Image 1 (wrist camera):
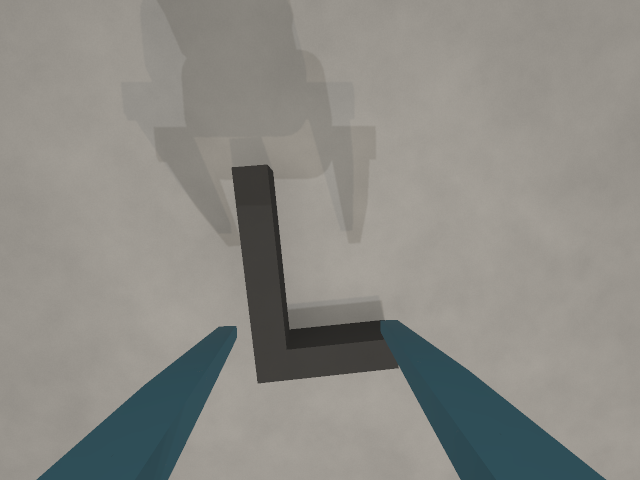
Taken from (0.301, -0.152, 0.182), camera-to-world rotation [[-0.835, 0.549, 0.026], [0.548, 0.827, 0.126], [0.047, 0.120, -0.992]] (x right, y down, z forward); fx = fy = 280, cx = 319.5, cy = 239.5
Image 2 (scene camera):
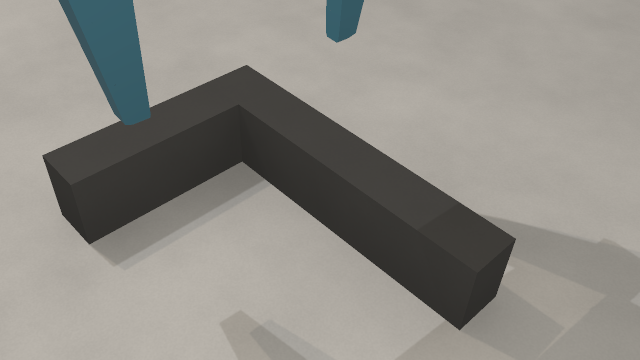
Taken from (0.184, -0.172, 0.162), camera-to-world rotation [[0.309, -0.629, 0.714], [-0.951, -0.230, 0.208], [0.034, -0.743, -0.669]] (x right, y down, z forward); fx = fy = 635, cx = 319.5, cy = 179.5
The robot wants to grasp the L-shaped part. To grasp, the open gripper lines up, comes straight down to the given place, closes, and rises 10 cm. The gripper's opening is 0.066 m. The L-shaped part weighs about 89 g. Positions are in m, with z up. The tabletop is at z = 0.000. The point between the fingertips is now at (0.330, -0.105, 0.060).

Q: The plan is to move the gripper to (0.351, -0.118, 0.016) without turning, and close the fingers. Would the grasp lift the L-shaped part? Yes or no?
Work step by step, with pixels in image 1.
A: Open fingertips: (213, 301) and (322, 297)
Their height above the table: 0.016 m
Way in: clear.
The fingers overlap it by 0.011 m from their tips.
Width at the pads: 0.018 m
Once gripped, the pads press on it head-on.
Weight: about 89 g
Center of mass: (292, 299), 0.016 m horizontally from the middle of where it's gripped
The pads can hold that.
Answer: Yes

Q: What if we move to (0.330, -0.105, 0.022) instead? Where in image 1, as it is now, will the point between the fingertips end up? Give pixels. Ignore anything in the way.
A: (308, 301)

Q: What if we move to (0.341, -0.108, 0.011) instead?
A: (292, 299)

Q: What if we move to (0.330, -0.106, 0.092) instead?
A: (308, 366)

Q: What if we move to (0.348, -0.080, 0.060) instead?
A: (308, 390)

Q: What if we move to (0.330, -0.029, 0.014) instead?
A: (373, 389)

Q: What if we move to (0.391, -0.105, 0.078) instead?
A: (183, 431)

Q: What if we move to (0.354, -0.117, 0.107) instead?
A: (219, 410)

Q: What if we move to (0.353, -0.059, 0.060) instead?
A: (323, 427)
